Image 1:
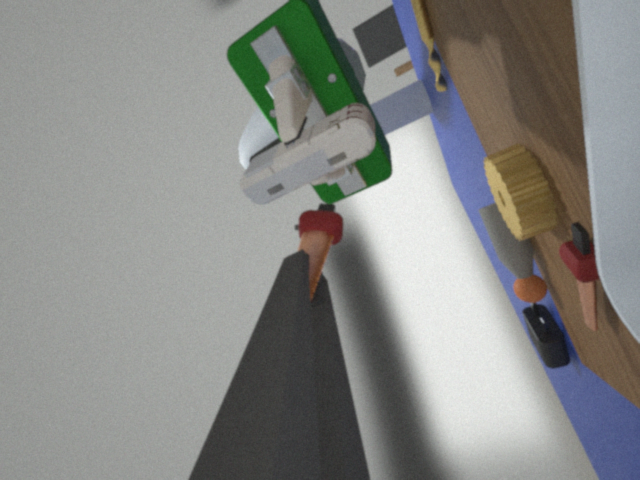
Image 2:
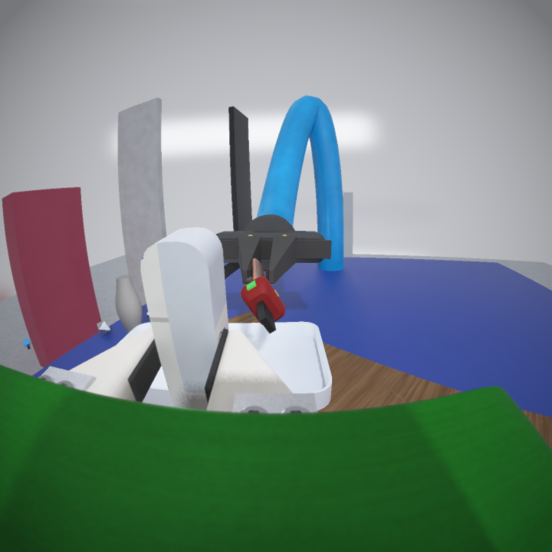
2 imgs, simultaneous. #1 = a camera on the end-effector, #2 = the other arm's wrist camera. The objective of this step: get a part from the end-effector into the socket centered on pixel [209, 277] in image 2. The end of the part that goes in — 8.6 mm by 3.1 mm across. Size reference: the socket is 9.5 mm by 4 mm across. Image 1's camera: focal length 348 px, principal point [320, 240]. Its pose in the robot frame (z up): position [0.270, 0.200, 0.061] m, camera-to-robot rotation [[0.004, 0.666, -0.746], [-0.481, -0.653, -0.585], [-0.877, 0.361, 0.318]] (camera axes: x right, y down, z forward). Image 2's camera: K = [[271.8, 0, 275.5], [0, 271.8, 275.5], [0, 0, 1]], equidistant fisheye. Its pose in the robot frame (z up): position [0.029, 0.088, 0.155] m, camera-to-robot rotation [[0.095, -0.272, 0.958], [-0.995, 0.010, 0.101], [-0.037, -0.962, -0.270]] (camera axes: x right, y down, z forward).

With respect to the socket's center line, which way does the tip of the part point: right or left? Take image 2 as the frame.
Right

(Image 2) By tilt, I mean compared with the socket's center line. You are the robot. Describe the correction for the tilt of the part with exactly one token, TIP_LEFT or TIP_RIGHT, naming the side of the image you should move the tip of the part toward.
TIP_LEFT

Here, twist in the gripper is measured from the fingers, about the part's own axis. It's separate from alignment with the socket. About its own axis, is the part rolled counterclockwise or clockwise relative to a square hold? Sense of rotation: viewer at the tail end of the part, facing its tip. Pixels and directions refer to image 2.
Clockwise

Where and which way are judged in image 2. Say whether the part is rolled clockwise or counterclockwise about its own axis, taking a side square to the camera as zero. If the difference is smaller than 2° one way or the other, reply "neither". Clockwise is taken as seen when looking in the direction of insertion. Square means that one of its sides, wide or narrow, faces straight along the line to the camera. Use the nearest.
Clockwise

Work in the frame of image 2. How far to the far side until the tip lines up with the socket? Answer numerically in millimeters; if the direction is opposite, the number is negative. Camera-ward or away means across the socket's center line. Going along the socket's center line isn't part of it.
-14

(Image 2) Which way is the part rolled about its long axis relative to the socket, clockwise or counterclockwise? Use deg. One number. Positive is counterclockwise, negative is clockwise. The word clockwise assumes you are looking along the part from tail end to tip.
-31

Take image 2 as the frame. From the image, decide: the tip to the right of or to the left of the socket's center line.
Right

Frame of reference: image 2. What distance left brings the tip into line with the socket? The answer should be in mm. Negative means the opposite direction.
+25
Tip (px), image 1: [327, 205]
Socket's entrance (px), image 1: [275, 189]
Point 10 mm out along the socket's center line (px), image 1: [271, 199]
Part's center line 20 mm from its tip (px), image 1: [321, 225]
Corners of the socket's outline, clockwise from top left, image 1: [266, 190], [280, 182], [285, 188], [270, 195]
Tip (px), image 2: [267, 325]
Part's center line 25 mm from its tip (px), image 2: [263, 298]
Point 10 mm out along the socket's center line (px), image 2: [215, 268]
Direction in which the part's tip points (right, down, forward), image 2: [0.11, 0.35, -0.93]
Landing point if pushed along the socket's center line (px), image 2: [267, 329]
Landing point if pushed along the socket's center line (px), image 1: [328, 203]
